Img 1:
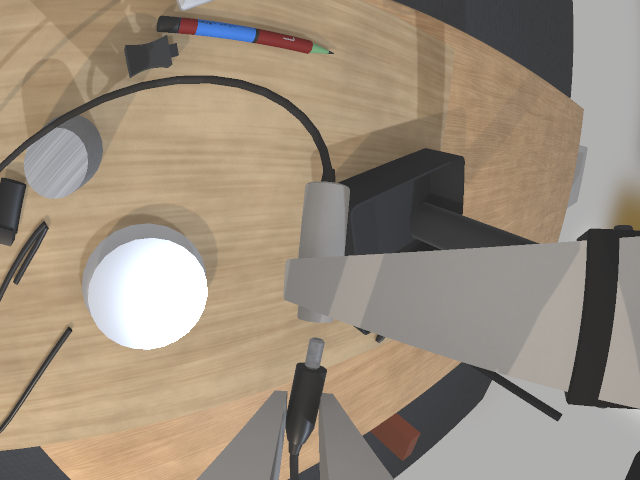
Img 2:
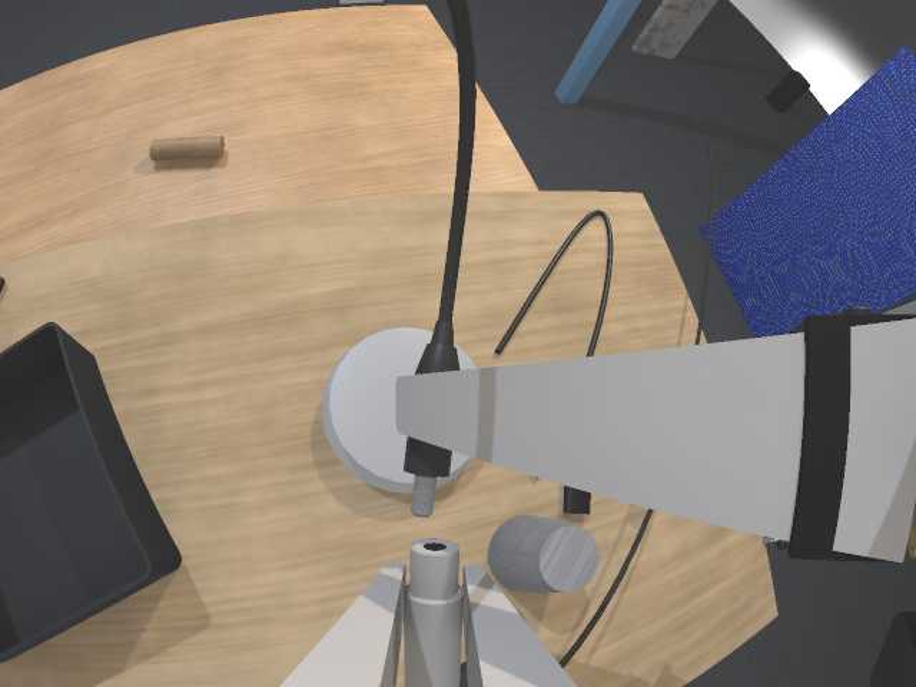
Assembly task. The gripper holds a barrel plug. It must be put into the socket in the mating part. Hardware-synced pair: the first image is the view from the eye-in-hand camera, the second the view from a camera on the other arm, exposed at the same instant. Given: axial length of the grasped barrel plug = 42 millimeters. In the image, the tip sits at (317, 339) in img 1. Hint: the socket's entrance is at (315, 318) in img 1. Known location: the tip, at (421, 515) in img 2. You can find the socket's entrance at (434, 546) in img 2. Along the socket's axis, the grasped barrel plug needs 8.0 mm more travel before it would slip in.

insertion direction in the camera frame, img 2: [-0.03, 1.00, -0.04]

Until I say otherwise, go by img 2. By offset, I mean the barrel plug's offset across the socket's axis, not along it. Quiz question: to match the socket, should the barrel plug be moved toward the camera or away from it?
Toward it

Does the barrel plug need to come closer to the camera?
Yes.

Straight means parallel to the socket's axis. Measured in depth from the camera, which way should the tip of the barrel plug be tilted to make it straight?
Away from the camera

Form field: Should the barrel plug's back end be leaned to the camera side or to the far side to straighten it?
The back end should be leaned 3° to the camera side.

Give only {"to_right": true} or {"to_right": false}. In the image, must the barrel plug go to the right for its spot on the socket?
{"to_right": true}

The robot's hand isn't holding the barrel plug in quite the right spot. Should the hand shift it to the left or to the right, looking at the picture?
It should shift it to the right.
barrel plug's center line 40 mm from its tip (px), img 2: (440, 355)
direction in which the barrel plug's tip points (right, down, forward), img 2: [-0.12, 0.99, -0.10]
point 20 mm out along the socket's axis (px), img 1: (310, 373)

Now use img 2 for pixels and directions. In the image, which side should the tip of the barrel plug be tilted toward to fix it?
Right

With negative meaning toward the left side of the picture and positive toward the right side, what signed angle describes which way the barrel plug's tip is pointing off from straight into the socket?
-5°
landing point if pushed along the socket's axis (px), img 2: (420, 545)
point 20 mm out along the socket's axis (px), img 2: (437, 469)
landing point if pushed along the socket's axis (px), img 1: (319, 317)
